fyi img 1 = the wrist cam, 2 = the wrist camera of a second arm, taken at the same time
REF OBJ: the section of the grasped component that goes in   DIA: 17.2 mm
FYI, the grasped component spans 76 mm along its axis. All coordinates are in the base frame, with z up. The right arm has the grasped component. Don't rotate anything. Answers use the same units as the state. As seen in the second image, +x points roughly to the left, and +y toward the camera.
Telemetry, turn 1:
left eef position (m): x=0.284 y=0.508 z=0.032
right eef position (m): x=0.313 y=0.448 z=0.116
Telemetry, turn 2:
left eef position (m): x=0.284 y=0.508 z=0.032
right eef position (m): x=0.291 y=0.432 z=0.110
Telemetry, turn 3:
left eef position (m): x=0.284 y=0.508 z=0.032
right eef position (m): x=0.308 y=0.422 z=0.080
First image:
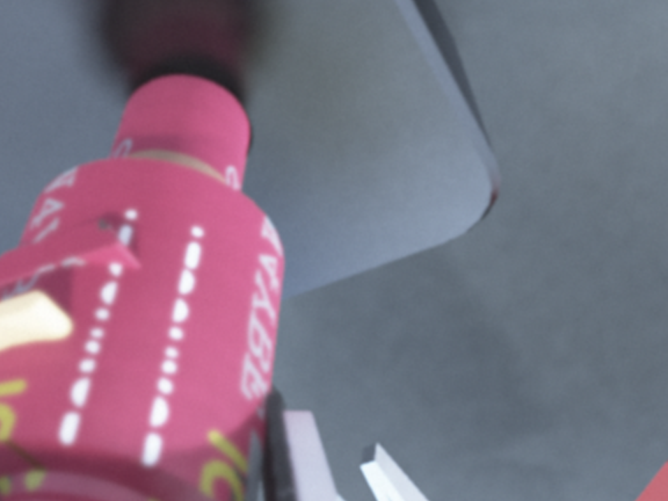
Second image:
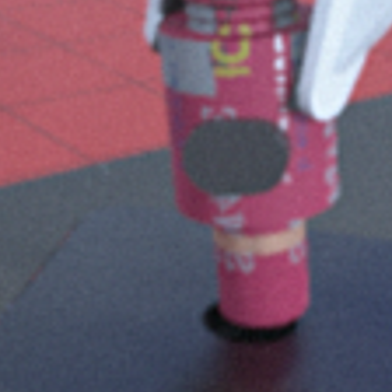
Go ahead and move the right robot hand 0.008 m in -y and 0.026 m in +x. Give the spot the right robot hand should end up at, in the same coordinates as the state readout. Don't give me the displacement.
x=0.334 y=0.414 z=0.080
